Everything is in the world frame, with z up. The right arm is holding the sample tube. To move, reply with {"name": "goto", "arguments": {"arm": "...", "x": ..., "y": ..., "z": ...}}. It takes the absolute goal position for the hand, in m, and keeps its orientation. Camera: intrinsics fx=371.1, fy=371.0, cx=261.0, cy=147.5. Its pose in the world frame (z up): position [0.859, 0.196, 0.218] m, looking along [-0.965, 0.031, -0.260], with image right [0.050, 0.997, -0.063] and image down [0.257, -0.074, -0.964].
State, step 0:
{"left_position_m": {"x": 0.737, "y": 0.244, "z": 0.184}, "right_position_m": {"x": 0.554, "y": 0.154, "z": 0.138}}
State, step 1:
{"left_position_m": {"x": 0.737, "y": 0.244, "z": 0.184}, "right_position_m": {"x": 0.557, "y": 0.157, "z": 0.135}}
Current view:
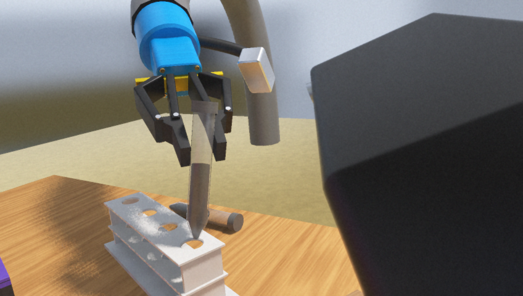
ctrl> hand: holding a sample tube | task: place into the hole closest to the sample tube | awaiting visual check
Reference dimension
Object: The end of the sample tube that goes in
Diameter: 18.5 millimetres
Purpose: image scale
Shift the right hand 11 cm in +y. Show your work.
Now at {"x": 0.557, "y": 0.157, "z": 0.135}
Move by {"x": 0.000, "y": 0.110, "z": 0.000}
x: 0.557 + 0.000 = 0.557
y: 0.157 + 0.110 = 0.267
z: 0.135 + 0.000 = 0.135
Answer: {"name": "goto", "arguments": {"arm": "right", "x": 0.557, "y": 0.267, "z": 0.135}}
